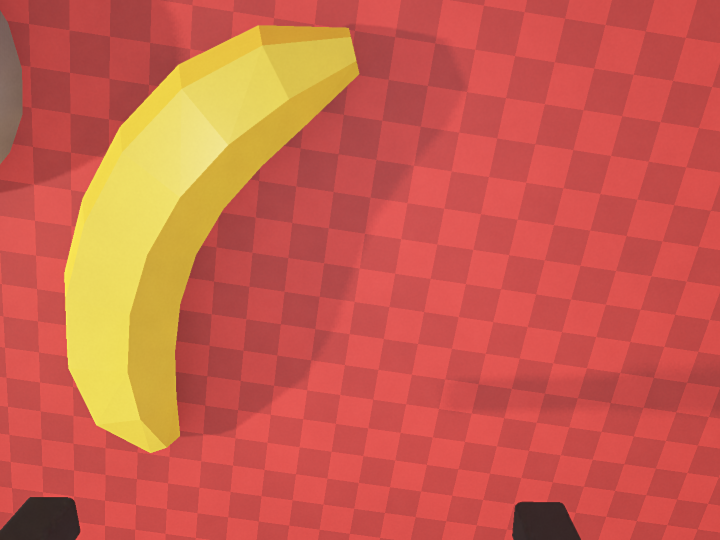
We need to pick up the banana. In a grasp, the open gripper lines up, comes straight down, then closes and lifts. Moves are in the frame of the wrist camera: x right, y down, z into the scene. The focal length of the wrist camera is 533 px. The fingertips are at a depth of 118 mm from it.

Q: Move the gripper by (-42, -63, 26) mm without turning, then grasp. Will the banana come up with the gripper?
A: Yes
